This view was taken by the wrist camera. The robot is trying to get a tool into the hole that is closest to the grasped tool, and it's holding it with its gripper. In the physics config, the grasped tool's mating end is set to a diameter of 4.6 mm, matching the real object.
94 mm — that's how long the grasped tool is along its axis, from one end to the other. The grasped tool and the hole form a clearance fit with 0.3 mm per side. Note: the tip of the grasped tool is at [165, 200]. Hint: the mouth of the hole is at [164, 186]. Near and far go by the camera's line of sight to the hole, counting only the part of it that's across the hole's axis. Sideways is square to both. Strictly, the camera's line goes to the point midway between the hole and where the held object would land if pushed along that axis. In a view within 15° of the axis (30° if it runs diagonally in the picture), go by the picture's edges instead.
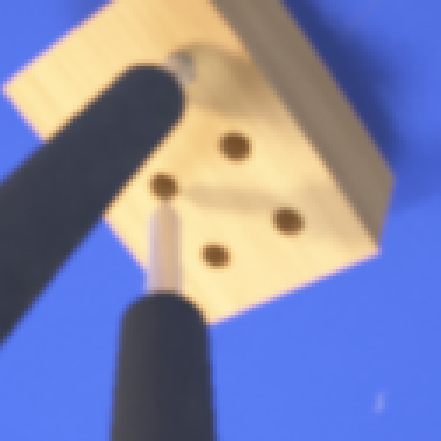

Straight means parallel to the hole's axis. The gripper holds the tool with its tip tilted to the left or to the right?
The tip is tilted to the left.

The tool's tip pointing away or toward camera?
away

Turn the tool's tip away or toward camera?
toward
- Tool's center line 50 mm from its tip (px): [163, 404]
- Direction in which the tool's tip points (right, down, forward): [0.00, -0.58, 0.81]
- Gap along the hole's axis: 3.1 mm
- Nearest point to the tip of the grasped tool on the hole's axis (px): [157, 195]
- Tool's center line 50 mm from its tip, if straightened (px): [13, 421]
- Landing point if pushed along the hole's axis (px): [172, 191]
